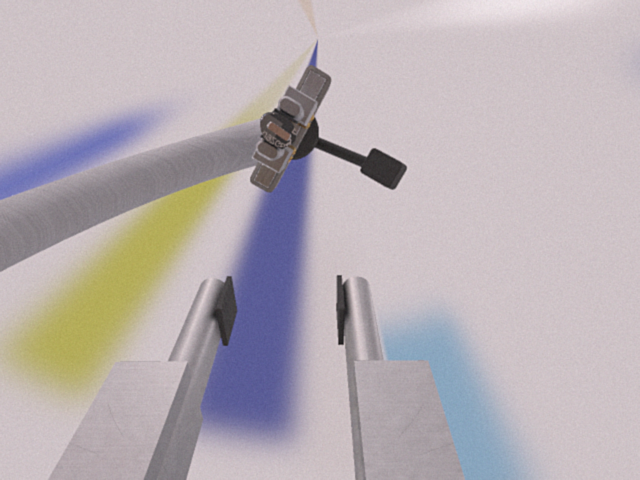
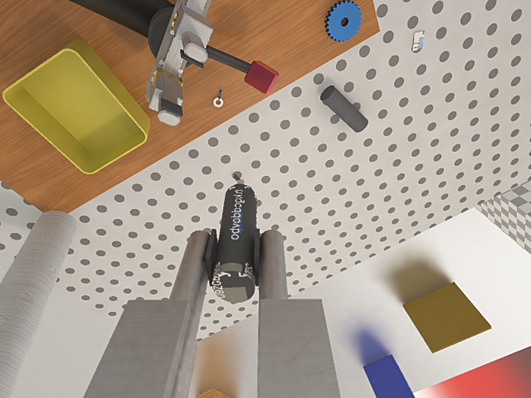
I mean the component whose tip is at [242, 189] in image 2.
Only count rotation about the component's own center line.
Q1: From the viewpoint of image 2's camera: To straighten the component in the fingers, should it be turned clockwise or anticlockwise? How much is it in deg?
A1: 4° clockwise
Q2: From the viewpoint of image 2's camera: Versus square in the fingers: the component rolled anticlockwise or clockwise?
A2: Anticlockwise
